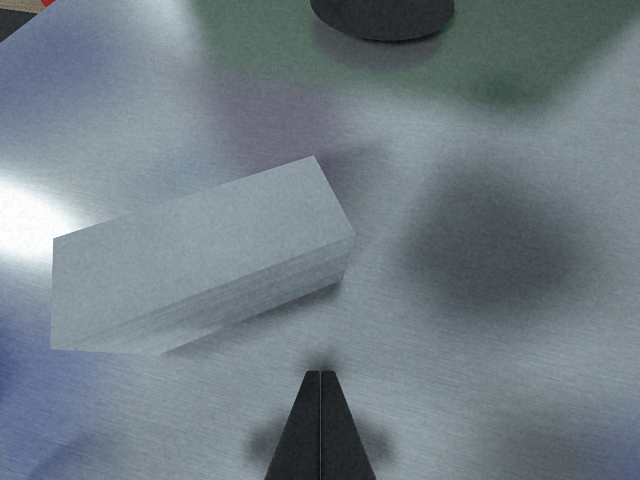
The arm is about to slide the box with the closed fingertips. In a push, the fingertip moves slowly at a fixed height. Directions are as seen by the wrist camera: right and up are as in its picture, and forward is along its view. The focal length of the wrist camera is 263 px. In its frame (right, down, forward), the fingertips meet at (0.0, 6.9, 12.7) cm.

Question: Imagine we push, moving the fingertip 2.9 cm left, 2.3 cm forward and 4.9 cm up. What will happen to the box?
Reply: It slides, and turns counterclockwise by about 15° (seen from above).

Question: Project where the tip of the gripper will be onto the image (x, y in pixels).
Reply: (270, 274)

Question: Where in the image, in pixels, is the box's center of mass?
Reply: (229, 263)

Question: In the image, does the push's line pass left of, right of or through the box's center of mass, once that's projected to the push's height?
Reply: Right of it

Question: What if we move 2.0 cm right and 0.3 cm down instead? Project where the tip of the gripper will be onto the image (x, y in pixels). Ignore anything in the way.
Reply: (362, 389)
